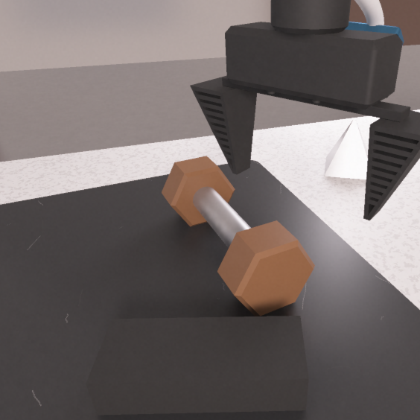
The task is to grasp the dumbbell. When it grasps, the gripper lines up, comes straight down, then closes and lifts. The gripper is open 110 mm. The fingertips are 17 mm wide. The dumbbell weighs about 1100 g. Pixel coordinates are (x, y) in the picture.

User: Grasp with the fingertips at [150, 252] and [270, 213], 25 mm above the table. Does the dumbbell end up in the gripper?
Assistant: Yes.
